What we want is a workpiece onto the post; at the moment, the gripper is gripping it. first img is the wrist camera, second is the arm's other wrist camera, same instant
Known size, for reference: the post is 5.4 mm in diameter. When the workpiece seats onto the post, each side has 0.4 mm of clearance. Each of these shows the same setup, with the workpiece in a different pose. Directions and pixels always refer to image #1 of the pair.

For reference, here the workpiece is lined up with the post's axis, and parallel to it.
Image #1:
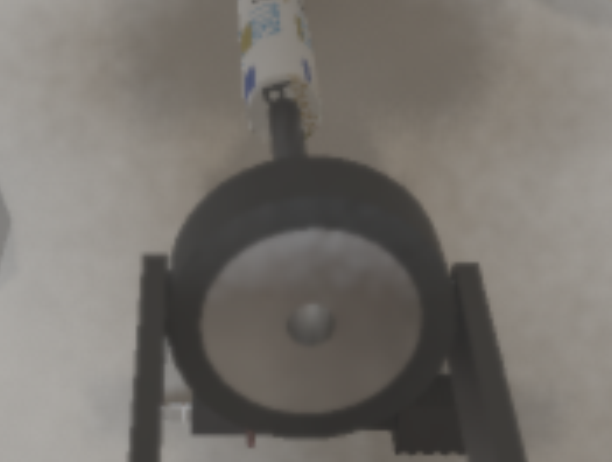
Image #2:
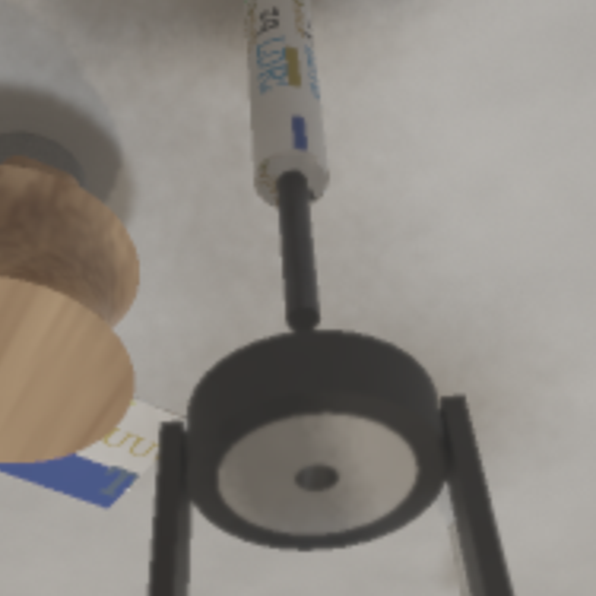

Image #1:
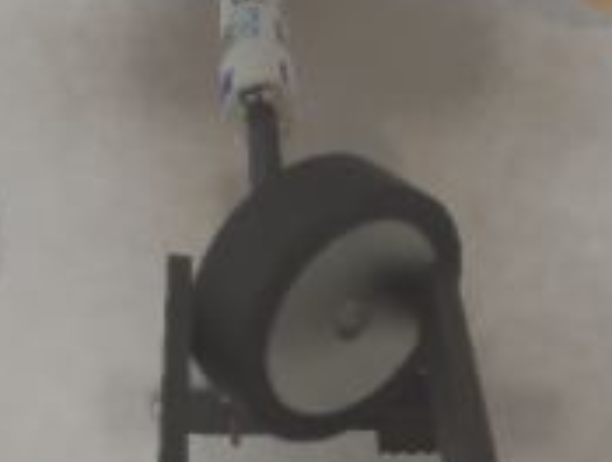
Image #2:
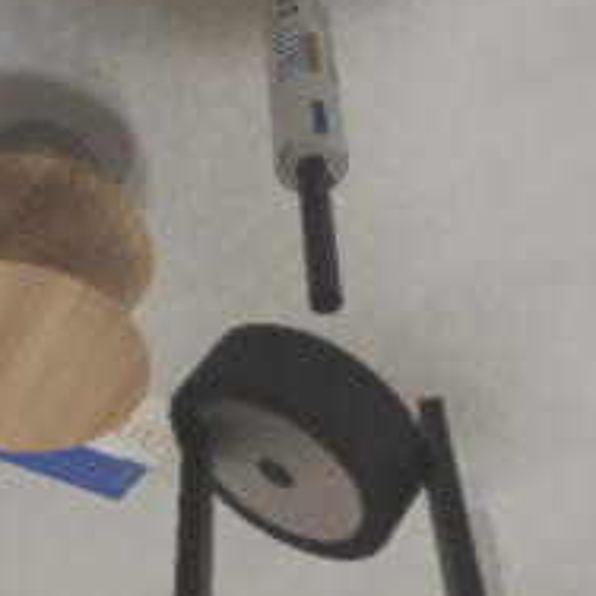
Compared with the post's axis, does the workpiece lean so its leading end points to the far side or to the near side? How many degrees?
near side, 6 degrees
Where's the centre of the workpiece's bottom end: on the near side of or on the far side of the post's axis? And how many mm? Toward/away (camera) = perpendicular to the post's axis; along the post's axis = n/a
near side, 0.9 mm
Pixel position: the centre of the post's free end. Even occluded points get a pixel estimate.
(269, 209)
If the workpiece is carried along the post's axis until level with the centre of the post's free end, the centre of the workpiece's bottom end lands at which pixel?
(288, 201)

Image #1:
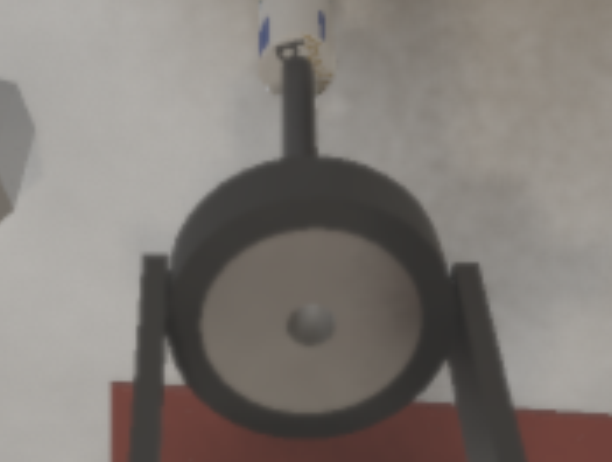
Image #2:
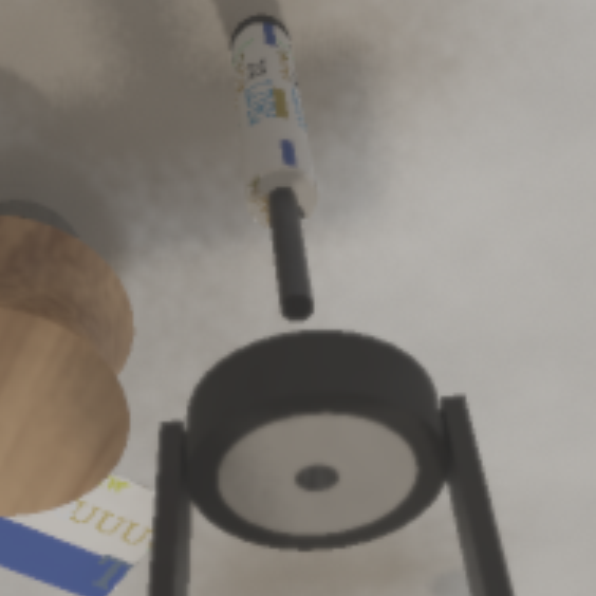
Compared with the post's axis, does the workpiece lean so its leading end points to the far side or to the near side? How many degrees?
far side, 9 degrees
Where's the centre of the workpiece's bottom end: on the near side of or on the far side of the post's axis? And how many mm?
near side, 2.3 mm
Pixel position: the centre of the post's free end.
(300, 188)
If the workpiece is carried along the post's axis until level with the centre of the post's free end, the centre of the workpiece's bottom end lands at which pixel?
(302, 175)

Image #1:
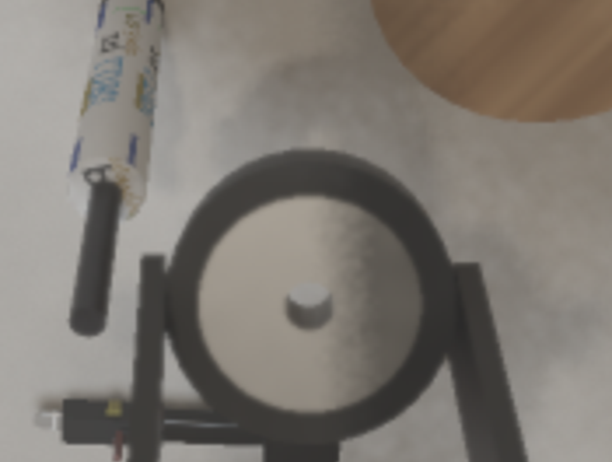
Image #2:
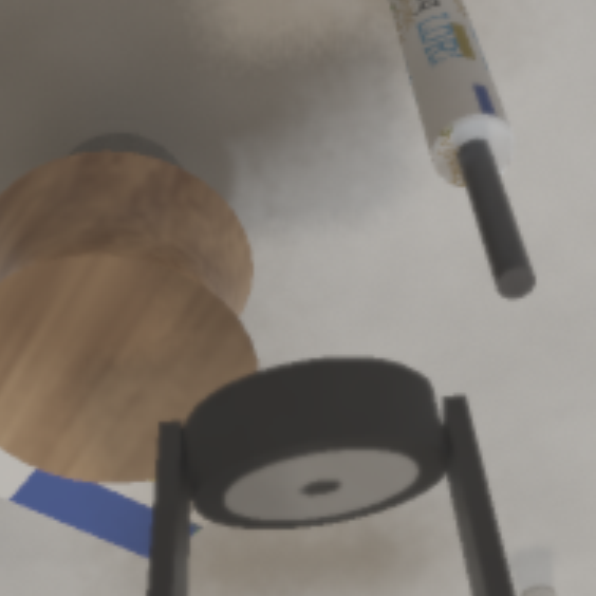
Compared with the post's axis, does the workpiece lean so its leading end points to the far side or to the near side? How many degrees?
far side, 23 degrees
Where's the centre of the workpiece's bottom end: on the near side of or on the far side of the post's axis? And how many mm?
near side, 13.5 mm
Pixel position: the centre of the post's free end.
(87, 322)
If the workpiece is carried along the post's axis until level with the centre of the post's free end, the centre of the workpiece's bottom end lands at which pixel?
(305, 252)

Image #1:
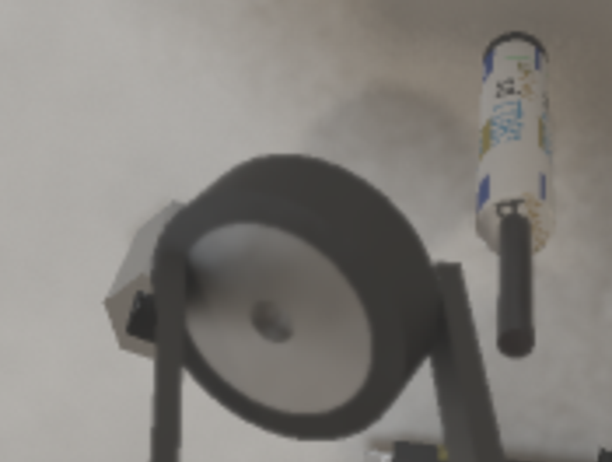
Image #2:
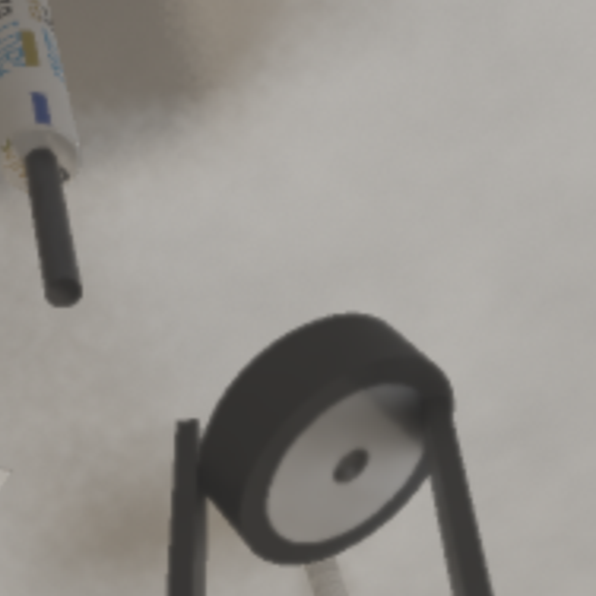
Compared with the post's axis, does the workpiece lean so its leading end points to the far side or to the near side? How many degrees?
0 degrees
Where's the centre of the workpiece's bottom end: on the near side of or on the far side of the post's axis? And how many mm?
near side, 19.2 mm
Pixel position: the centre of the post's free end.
(515, 344)
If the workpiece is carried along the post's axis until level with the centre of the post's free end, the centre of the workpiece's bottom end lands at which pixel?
(329, 212)

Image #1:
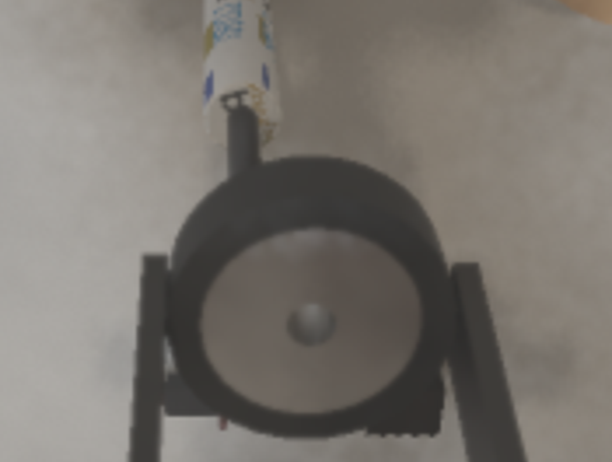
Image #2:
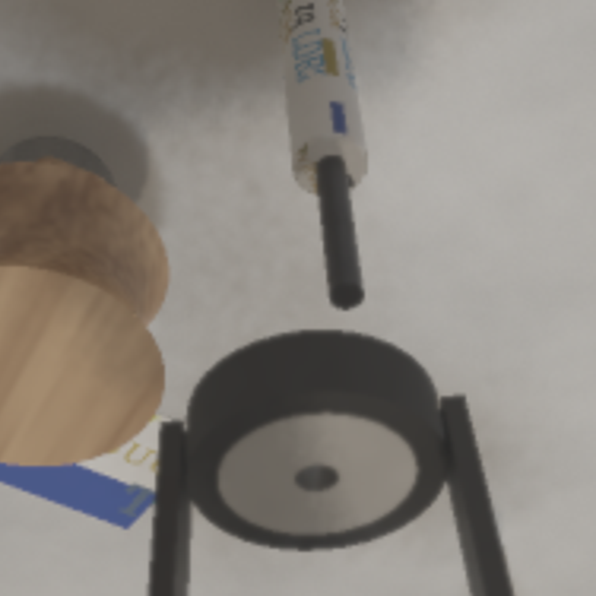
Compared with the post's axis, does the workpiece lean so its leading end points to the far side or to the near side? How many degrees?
far side, 3 degrees
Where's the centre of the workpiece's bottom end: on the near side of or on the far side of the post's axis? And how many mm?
near side, 3.4 mm
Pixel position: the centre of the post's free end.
(247, 224)
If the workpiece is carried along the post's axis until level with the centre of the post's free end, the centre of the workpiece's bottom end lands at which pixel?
(296, 200)
